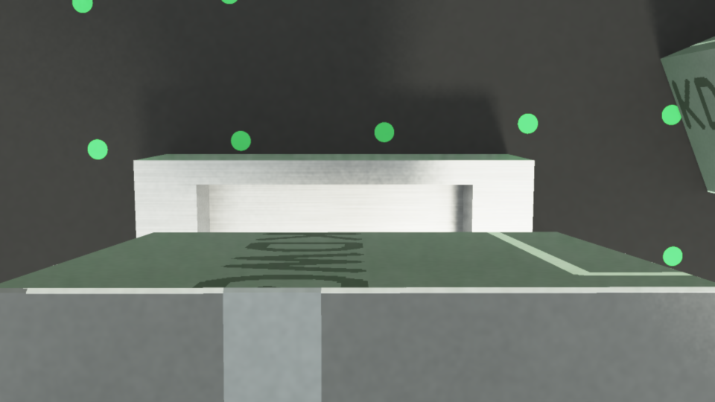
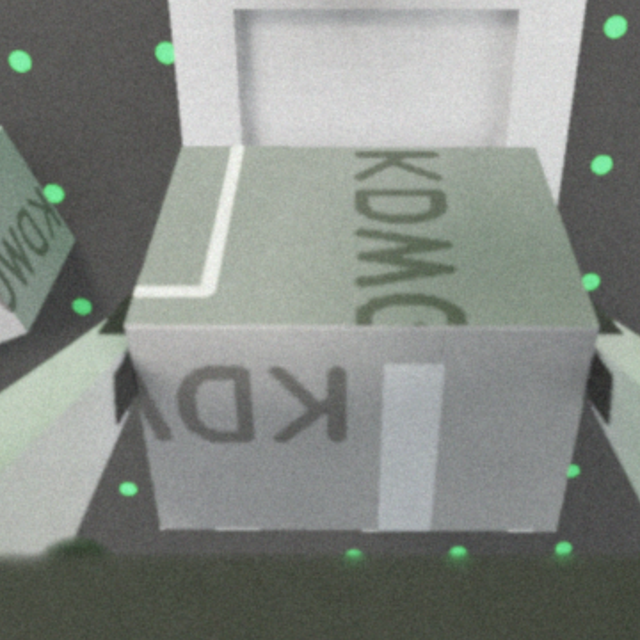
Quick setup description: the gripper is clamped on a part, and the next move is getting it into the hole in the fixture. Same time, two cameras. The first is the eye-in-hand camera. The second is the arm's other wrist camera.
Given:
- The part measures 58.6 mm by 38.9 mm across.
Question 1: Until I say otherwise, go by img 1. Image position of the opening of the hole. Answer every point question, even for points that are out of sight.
(335,278)
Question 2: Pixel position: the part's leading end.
(355,363)
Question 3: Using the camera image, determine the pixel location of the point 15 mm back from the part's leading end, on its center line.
(356,396)
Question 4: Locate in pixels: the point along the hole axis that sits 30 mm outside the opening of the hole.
(330,313)
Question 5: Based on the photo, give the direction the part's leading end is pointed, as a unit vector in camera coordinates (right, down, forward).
[-0.01, -0.05, 1.00]
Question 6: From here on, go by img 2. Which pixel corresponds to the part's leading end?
(357,242)
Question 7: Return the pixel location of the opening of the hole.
(374,103)
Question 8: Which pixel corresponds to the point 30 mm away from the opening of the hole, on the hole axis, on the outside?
(378,155)
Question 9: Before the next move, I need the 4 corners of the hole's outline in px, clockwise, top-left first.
(232,8), (520,8), (501,188), (244,188)
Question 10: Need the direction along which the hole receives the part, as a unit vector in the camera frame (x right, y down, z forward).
[0.00, -0.53, 0.85]
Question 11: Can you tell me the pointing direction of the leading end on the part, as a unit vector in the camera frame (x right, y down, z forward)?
[0.01, -0.58, 0.81]
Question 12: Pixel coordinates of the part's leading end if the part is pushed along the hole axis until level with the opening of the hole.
(354,111)
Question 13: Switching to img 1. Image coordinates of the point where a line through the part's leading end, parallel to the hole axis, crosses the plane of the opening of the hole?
(355,270)
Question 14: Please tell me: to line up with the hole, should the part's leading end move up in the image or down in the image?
down
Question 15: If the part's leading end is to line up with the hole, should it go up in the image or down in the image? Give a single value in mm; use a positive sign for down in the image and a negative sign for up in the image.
+1.9
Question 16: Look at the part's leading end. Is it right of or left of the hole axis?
right
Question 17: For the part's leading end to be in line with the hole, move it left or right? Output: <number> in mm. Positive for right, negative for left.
-4.8
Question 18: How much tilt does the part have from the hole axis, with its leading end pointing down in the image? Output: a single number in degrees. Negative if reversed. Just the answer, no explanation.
+4
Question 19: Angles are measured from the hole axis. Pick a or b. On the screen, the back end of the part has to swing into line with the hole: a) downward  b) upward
a
